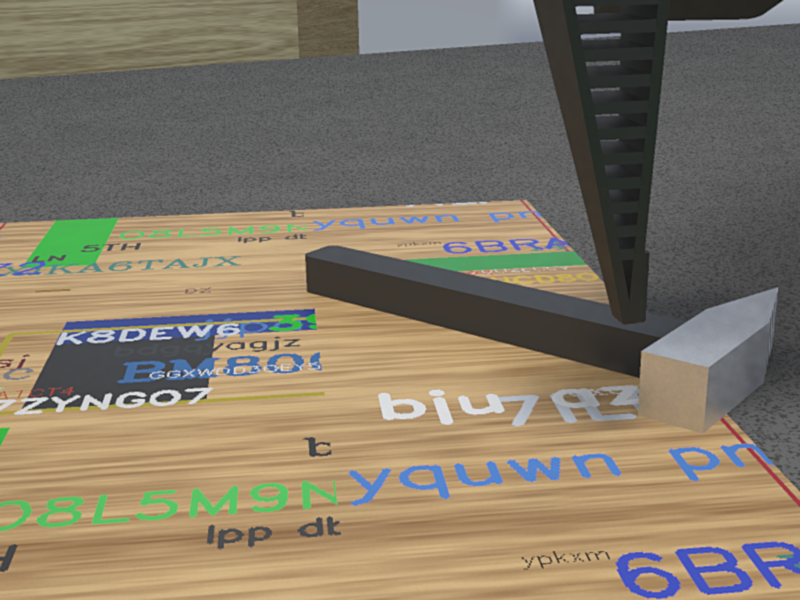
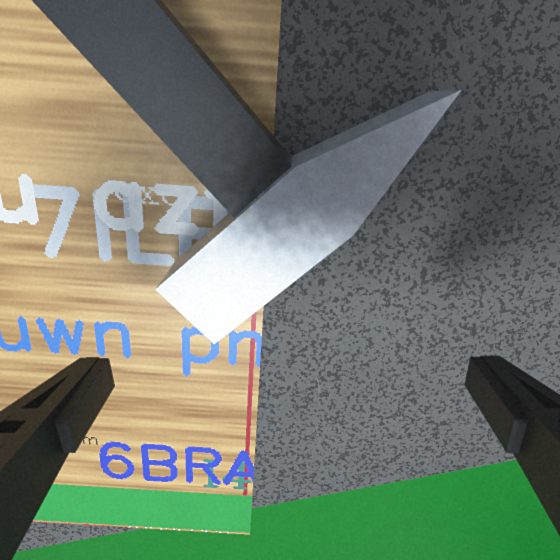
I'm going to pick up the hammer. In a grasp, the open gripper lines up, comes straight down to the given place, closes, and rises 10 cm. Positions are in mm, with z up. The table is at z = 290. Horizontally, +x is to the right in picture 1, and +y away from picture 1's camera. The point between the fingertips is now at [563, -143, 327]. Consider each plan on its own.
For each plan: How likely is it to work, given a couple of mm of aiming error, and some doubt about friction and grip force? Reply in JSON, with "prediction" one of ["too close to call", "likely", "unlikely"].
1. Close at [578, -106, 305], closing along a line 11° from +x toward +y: {"prediction": "too close to call"}
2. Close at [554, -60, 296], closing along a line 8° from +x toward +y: {"prediction": "unlikely"}
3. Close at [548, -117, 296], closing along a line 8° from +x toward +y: {"prediction": "likely"}
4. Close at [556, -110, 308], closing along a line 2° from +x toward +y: {"prediction": "likely"}
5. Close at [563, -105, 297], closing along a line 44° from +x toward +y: {"prediction": "unlikely"}
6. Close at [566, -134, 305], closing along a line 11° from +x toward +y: {"prediction": "unlikely"}
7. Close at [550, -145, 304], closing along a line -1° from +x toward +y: {"prediction": "unlikely"}
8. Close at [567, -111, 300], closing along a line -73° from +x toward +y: {"prediction": "likely"}
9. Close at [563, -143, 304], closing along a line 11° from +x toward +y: {"prediction": "unlikely"}
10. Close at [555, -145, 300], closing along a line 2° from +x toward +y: {"prediction": "unlikely"}
